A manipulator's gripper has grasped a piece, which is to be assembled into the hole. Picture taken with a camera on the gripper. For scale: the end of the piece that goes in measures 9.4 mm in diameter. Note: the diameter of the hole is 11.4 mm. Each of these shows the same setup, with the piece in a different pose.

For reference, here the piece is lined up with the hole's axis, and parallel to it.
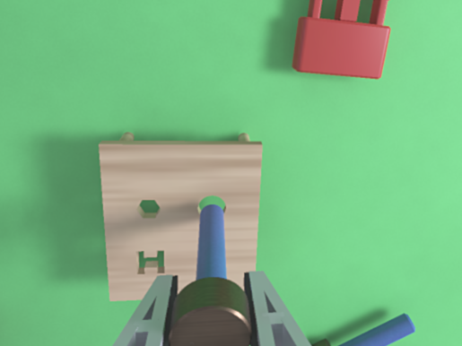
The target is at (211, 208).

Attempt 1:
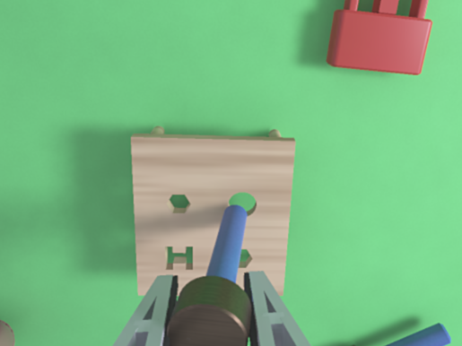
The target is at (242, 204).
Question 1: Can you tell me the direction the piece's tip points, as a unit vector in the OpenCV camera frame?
[0.08, -0.25, 0.97]

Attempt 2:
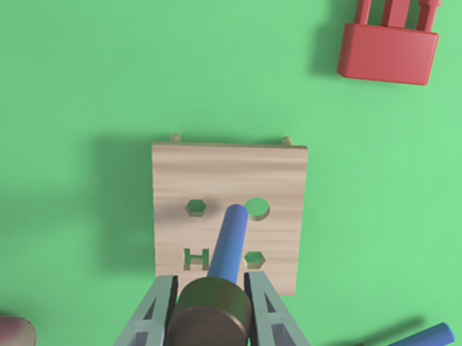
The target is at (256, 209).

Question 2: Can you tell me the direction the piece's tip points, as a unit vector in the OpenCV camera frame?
[0.09, -0.26, 0.96]

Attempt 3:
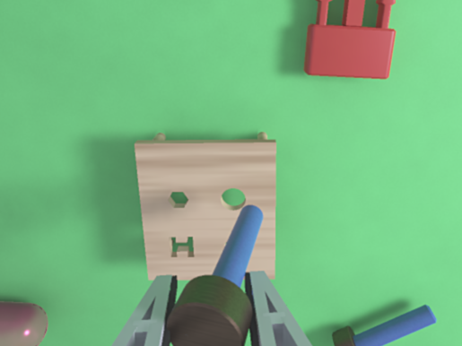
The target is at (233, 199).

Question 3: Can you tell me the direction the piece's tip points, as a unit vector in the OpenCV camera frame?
[0.22, -0.25, 0.94]

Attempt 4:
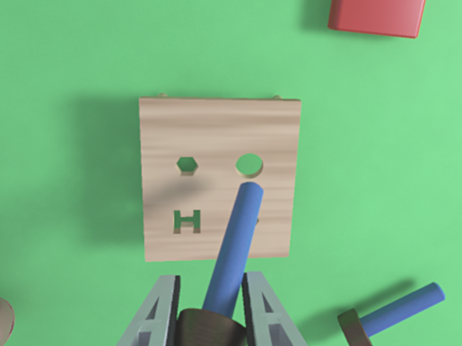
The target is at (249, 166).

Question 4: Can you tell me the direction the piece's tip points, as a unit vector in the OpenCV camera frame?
[0.23, -0.66, 0.71]

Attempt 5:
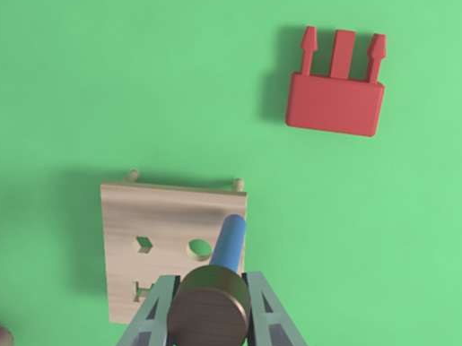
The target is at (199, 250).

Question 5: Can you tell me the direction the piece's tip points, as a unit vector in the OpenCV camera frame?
[0.08, -0.11, 0.99]

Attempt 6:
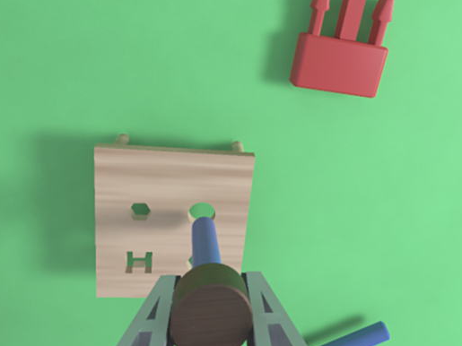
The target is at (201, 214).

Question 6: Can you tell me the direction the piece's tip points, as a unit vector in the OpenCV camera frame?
[-0.18, -0.08, 0.98]

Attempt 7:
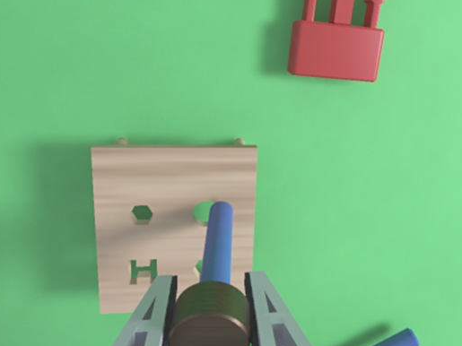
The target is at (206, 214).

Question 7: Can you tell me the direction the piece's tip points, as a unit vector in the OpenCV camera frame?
[-0.03, -0.31, 0.95]
